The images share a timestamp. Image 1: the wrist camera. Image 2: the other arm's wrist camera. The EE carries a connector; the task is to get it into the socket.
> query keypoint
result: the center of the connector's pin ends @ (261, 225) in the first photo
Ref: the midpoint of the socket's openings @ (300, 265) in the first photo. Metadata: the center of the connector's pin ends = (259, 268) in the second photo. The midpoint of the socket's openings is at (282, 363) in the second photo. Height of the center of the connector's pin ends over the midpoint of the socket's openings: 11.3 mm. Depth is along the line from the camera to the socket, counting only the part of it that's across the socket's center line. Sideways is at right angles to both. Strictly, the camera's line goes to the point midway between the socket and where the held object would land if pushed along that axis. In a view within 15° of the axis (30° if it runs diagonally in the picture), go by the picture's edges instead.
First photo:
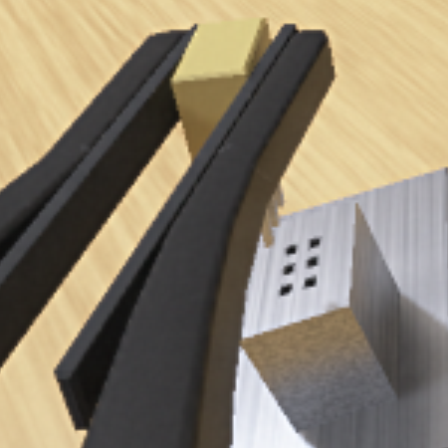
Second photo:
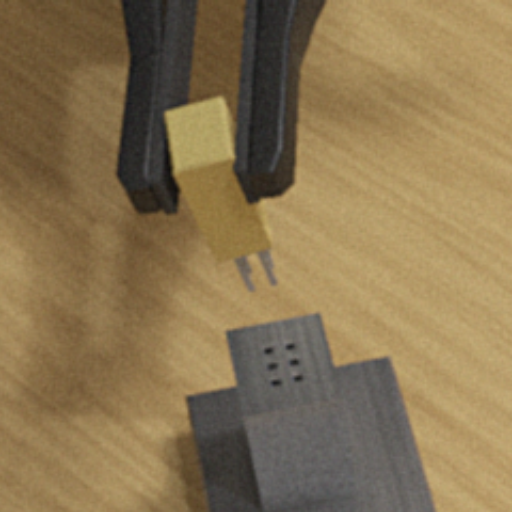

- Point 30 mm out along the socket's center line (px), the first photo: (189, 62)

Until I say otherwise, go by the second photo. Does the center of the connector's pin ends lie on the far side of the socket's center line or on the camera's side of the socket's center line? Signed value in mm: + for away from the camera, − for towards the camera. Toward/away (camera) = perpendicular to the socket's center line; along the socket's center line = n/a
4

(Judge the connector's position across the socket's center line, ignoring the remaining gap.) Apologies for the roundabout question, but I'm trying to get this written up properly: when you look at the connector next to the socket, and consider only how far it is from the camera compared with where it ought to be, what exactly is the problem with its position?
It's too far from the camera

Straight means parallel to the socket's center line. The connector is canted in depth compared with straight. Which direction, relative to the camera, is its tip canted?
Away from the camera

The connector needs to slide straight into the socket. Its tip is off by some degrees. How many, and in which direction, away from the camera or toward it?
5 degrees, away from the camera.

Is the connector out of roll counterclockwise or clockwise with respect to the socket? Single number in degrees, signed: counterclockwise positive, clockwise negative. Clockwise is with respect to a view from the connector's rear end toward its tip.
-3
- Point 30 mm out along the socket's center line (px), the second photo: (245, 159)
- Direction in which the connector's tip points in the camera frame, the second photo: [0.13, 0.50, 0.86]
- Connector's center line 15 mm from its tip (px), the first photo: (233, 103)

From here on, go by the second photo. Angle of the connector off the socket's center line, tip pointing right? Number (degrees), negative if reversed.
10

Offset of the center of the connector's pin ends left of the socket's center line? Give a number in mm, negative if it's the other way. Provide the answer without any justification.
1

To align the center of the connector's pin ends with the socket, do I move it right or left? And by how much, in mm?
1 mm right
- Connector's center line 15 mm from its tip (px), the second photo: (217, 177)

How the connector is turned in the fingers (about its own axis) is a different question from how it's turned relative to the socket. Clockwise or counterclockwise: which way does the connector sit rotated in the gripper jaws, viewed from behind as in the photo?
Counterclockwise

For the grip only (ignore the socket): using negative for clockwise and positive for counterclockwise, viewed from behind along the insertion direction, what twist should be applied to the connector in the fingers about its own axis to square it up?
-11°
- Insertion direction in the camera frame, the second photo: [-0.01, 0.61, 0.79]
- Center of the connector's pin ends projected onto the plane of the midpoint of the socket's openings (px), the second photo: (273, 339)
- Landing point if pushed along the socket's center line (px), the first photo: (300, 296)
